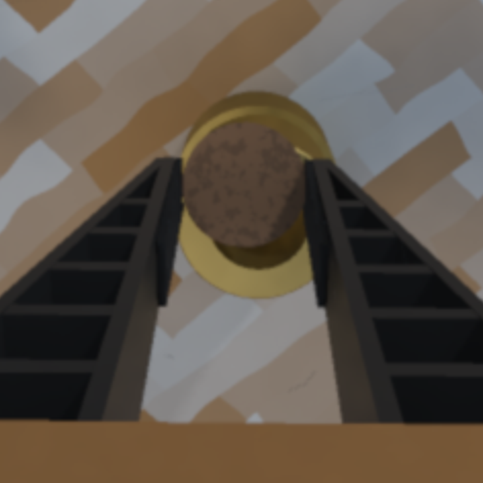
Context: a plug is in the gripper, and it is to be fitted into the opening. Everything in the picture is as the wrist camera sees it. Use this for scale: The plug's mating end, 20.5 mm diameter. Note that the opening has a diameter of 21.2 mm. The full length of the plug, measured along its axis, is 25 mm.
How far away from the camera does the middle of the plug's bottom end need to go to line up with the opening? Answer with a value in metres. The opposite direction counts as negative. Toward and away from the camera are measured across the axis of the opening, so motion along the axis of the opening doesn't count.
0.0065
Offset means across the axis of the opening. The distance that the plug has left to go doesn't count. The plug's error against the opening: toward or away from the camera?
Toward
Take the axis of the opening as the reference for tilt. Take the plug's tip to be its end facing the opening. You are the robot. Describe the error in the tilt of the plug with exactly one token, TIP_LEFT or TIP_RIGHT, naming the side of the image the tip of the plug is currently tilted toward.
TIP_LEFT
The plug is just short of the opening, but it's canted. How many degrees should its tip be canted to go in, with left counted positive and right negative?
-6°
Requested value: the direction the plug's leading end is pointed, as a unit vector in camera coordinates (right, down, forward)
[-0.12, 0.17, 0.98]
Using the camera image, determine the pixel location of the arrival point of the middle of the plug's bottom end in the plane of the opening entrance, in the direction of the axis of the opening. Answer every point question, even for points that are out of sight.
(231, 191)
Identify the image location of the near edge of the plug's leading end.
(230, 157)
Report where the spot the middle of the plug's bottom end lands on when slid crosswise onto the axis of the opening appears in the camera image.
(259, 227)
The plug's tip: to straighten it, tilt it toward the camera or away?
Toward, by 22°.
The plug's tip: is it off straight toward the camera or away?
Away, by 22°.
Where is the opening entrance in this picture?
(259, 221)
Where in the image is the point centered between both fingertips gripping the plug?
(243, 185)
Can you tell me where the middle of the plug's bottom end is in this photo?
(231, 196)
